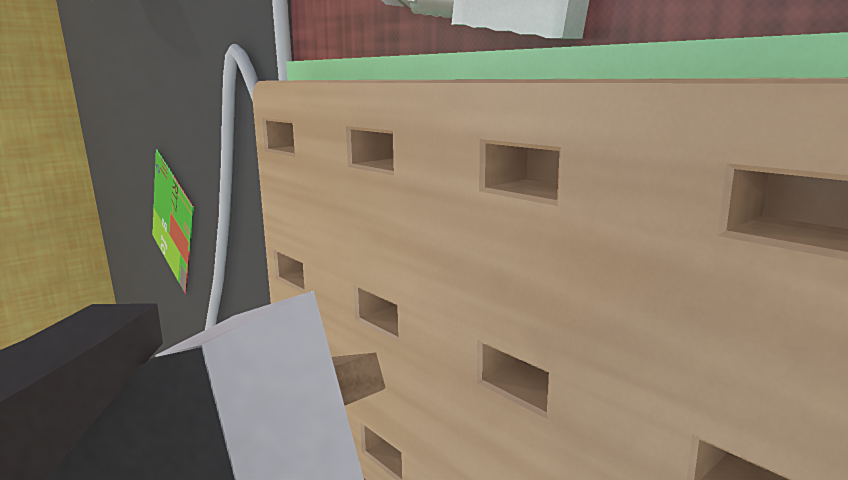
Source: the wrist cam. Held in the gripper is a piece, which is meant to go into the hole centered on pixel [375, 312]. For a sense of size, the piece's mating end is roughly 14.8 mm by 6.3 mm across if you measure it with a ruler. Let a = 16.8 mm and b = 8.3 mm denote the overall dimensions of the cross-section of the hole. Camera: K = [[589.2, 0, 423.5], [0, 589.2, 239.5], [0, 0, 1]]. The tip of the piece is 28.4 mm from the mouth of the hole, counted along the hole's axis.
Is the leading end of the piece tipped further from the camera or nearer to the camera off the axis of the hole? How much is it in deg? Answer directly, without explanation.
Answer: 1° nearer
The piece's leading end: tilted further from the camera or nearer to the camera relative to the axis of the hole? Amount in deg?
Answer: 1° nearer
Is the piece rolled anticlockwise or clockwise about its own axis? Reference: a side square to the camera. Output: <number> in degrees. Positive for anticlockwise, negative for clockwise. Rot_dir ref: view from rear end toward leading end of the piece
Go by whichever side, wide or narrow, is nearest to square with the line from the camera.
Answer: -8
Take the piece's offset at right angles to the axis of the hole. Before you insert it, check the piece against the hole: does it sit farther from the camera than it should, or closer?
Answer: Closer
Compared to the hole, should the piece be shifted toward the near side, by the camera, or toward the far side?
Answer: Toward the far side, 34.0 mm.
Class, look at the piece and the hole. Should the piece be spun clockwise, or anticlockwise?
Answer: clockwise
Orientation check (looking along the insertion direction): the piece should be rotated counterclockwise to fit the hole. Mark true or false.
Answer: False
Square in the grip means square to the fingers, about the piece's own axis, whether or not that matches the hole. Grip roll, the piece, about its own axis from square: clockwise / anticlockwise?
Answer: anticlockwise
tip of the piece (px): [360, 371]
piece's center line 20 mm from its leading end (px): [251, 412]
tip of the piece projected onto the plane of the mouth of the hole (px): [474, 325]
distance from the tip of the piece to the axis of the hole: 35.5 mm
